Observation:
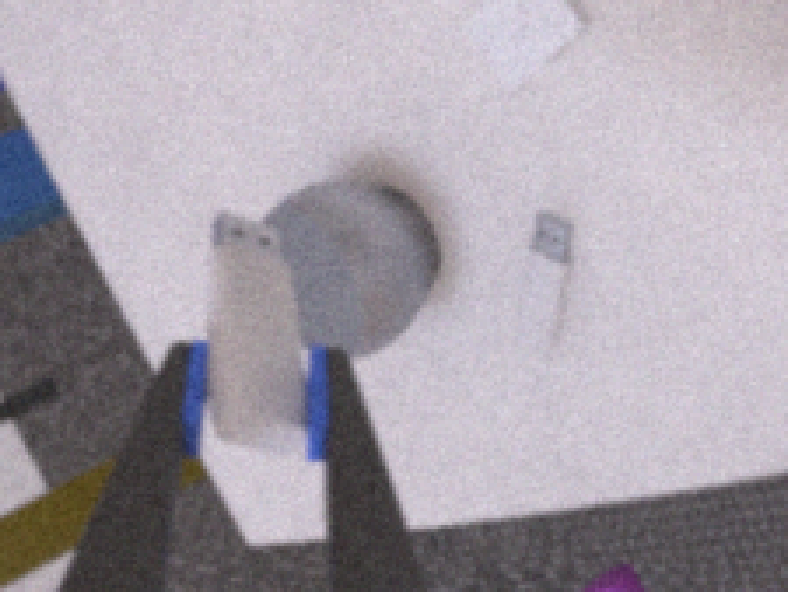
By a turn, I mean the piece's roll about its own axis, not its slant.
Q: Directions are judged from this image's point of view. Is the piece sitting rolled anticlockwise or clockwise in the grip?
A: clockwise
